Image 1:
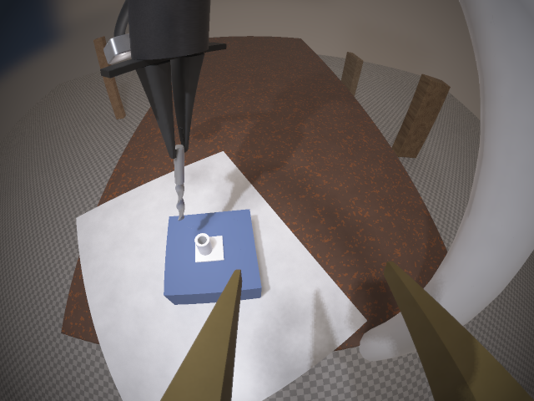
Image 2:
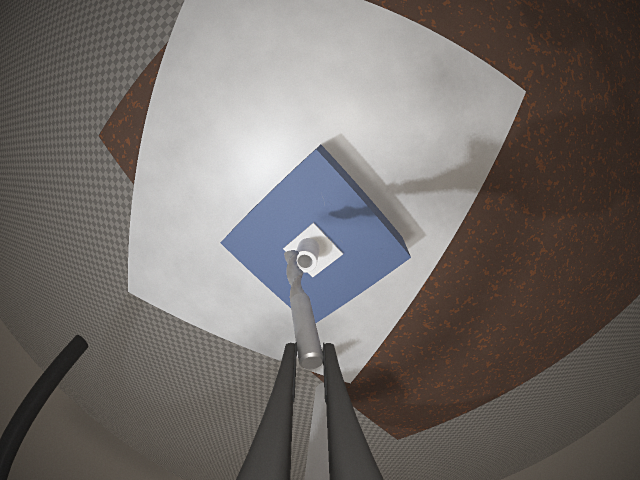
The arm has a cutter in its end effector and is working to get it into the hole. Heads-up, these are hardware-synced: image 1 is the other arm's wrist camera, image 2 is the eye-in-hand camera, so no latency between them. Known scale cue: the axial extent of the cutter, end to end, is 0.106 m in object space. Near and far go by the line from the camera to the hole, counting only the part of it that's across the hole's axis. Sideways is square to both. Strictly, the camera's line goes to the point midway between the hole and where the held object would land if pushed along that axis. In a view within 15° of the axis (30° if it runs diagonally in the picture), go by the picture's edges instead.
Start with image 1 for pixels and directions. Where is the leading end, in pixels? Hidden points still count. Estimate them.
[181, 218]
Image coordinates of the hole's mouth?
[202, 239]
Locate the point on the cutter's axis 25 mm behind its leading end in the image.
[180, 204]
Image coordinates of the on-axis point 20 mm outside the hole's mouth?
[199, 232]
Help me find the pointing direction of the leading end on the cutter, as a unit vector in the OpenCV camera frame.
[-0.20, 0.76, 0.62]
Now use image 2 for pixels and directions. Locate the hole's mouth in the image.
[304, 262]
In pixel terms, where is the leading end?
[291, 253]
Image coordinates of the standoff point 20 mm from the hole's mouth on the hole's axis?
[301, 273]
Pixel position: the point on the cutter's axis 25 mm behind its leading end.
[294, 270]
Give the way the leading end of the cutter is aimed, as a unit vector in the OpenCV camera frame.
[-0.16, -0.43, 0.89]
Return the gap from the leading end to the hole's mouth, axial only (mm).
34.8
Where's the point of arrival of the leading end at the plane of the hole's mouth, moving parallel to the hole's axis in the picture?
[298, 235]
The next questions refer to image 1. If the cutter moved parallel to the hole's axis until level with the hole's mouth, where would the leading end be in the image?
[187, 232]
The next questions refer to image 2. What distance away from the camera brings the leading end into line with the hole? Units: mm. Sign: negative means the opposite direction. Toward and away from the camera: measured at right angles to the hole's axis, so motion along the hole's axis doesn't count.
23.3
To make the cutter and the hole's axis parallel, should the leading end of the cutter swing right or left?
Right
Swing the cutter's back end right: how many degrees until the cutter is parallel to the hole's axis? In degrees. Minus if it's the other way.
-14.1
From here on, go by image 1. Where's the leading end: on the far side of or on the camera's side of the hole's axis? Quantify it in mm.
20.8 mm to the far side
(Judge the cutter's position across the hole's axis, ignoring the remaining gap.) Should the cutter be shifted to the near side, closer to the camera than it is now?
Yes
